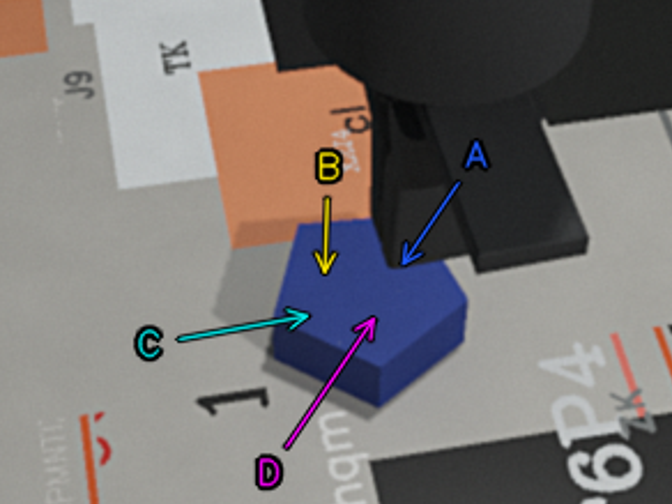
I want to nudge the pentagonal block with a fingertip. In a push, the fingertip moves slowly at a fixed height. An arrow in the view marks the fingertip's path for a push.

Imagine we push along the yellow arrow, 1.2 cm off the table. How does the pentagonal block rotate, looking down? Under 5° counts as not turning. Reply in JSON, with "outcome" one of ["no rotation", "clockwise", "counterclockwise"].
{"outcome": "counterclockwise"}
